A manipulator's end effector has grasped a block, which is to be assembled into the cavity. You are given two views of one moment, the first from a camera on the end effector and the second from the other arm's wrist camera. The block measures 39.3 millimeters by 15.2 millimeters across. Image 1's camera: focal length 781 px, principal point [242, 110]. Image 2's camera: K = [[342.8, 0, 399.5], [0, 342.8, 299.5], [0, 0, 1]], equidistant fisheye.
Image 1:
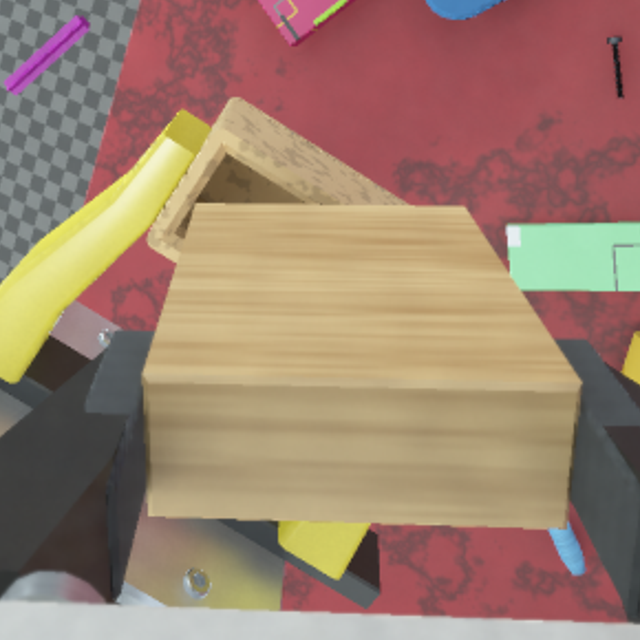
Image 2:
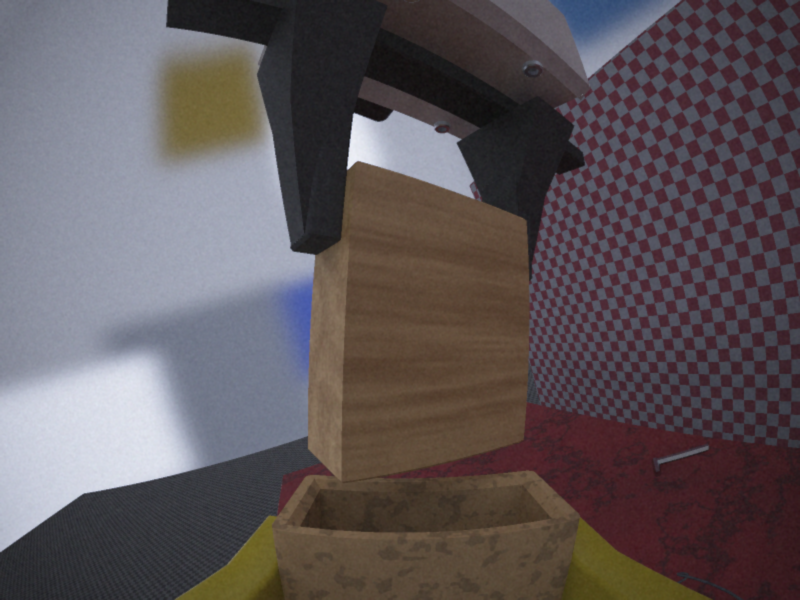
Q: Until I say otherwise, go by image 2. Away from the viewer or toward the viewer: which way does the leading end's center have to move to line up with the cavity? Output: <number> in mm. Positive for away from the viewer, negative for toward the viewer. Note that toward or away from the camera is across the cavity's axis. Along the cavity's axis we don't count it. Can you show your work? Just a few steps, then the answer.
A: Image 2: leading end at [424, 451], cavity at [426, 503]
Image 1: leading end at [327, 251], cavity at [305, 263]
Let g be the gap along the axis, d the offset away from image 2's camera, and s the offset to the right in image 2
s ≈ -0.5 mm
In image 2 it looks 9.8 mm out along the axis: 0.89 g + 0.46 d = 9.8
In image 1 it looks -1.8 mm out along the axis: 0.39 g - 0.73 d + 0.56 s = -1.8
Solving: g = 7.8 mm, d = 6.2 mm
Answer: -6.2
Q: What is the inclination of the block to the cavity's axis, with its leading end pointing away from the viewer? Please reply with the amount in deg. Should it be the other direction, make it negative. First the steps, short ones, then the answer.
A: Leading end at [424, 451]
30 mm back along its center line: [430, 289]
If it were straight, that would be at [424, 289]
The difference has a component of 0.1 px away from the viewer
At about 0.79 px/mm, that's 0.1 / 0.79 = 0.1 mm
Its back end leans asin(0.1 / 30) = 0° that way
Answer: 0
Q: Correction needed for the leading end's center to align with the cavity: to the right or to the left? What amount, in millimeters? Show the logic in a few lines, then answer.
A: Leading end at [424, 451], cavity at [426, 503]
Gap along the axis ≈ 7.8 mm
Pushed straight in, it lands at [423, 489]
Its miss has a component of 2.7 px to the left
Scale that way ≈ 5.55 px/mm
Offset = 2.7 / 5.55 = 0.5 mm
Answer: Right, 0.5 mm
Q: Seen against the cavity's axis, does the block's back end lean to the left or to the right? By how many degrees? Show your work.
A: Leading end at [424, 451]
30 mm back along its center line: [430, 289]
If it were straight, that would be at [424, 289]
The difference has a component of 5.8 px to the right
At about 5.5 px/mm, that's 5.8 / 5.5 = 1.1 mm
Its back end leans asin(1.1 / 30) = 2° that way, so its leading end points to the left
Answer: Right, 2 deg
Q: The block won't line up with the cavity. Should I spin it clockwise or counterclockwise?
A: Spin it 32° clockwise.
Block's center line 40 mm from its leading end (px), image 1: [351, 411]
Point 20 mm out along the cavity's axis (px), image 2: [427, 393]
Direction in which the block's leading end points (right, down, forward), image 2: [-0.04, 0.99, -0.11]
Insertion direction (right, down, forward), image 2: [0.00, 0.99, -0.11]
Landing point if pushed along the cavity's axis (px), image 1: [326, 232]
